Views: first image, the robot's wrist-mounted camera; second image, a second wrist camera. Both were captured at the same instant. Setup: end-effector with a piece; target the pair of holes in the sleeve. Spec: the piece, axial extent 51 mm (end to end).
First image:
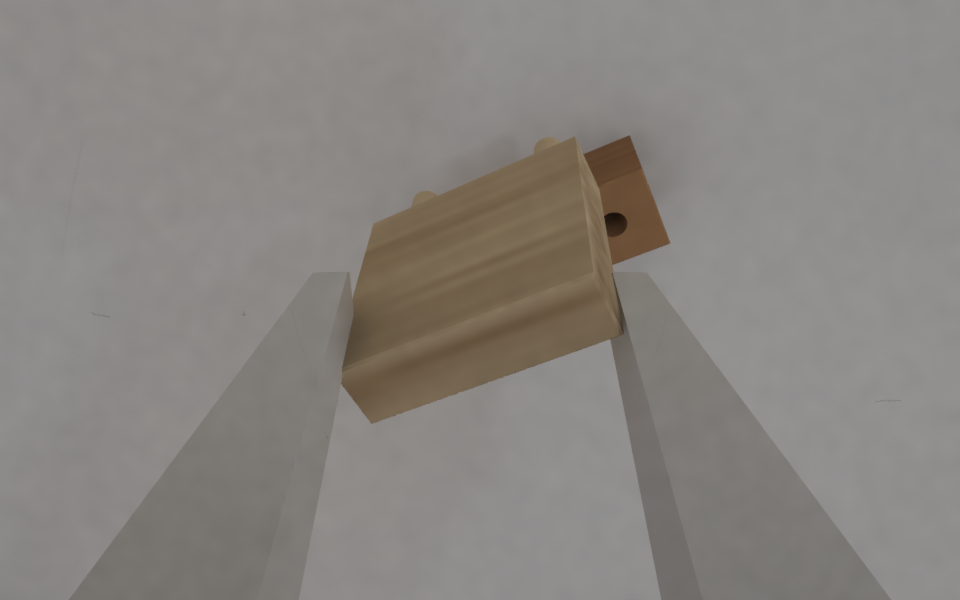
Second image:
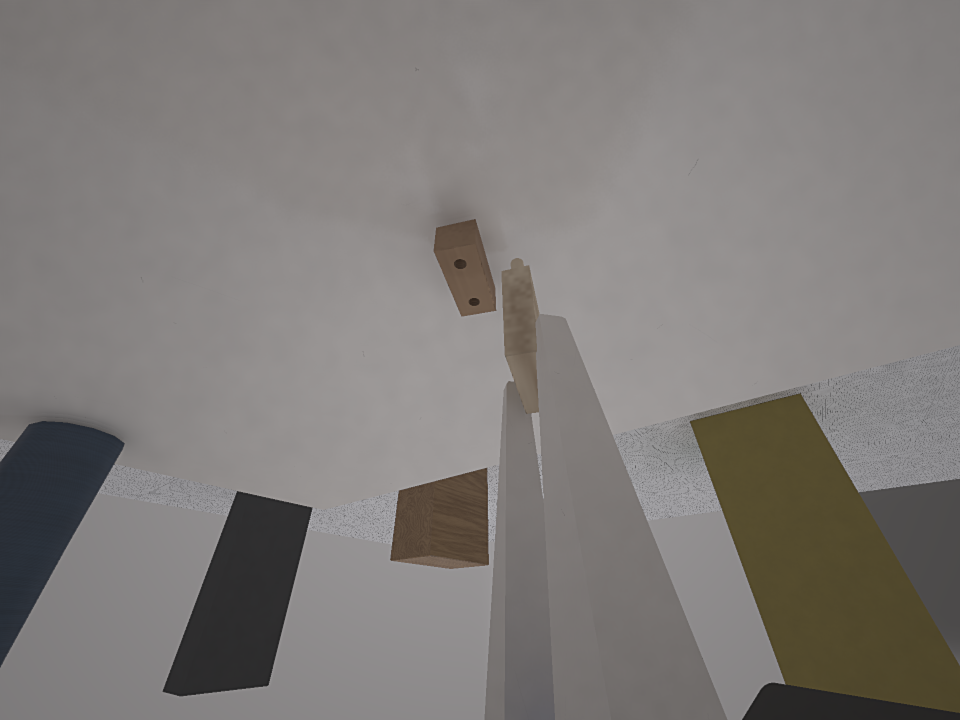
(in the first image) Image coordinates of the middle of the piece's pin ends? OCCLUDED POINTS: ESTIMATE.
(486, 176)

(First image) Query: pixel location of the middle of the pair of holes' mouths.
(557, 246)

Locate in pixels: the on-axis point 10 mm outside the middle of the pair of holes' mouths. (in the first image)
(561, 271)

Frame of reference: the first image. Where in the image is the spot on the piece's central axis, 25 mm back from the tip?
(481, 248)

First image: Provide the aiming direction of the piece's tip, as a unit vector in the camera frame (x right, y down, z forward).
[0.04, -0.57, 0.82]

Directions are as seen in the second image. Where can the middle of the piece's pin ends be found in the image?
(522, 285)

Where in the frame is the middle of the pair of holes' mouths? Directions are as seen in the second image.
(467, 284)

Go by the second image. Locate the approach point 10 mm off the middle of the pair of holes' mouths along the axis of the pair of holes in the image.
(467, 299)

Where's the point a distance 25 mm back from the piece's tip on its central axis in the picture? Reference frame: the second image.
(526, 328)

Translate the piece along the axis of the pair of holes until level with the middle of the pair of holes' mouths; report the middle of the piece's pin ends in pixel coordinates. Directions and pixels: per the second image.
(520, 266)

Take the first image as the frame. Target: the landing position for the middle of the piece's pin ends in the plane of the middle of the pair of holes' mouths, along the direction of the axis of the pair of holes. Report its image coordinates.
(486, 149)

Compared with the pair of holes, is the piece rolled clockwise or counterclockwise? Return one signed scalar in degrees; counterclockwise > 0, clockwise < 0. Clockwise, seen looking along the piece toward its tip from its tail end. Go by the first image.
2

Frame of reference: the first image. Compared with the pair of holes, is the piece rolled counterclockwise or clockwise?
Counterclockwise

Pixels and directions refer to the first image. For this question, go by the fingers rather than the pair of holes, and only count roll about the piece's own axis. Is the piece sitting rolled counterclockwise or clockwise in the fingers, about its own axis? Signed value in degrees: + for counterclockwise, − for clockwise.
26

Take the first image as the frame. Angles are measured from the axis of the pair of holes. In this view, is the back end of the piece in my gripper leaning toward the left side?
Yes

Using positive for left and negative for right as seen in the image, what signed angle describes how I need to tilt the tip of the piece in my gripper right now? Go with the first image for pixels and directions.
2°

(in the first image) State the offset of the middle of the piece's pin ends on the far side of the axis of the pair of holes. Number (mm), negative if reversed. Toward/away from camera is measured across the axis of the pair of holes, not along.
-23

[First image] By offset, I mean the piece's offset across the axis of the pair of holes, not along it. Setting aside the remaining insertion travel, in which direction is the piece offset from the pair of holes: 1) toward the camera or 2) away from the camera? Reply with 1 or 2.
1

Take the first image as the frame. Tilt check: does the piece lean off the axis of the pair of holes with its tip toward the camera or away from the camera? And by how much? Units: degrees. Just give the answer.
1° toward
